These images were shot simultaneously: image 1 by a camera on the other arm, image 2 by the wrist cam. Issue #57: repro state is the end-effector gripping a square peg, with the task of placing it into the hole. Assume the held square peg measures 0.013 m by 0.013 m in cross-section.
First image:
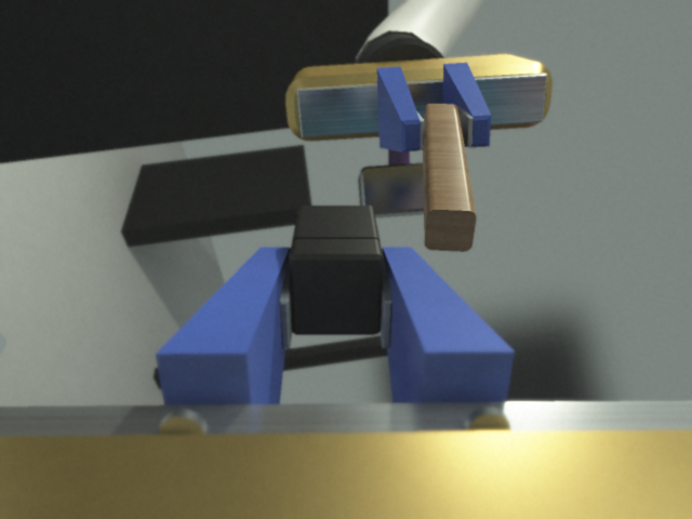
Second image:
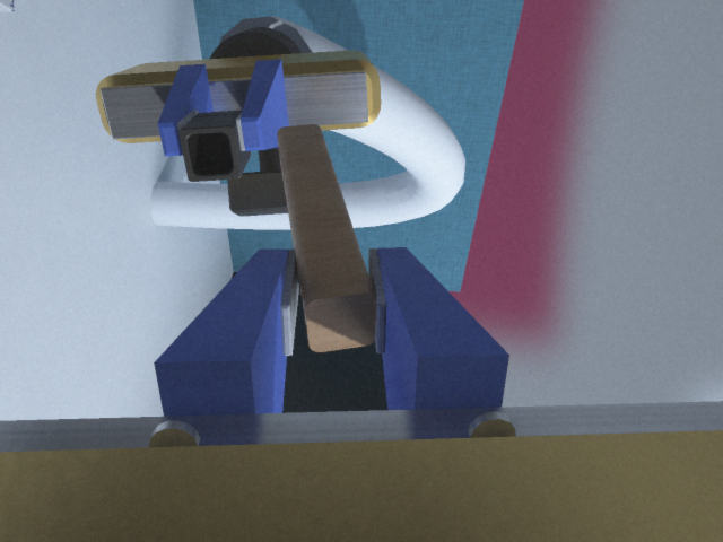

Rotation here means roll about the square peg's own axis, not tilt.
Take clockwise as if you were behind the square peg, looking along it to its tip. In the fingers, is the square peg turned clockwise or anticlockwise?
Anticlockwise
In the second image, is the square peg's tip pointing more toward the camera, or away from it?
Away
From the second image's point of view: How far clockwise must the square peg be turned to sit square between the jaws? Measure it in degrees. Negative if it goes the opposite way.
2
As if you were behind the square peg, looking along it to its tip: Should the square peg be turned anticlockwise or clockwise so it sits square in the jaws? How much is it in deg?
2° clockwise
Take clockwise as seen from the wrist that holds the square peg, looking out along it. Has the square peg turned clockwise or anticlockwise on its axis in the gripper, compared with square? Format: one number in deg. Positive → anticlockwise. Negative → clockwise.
2
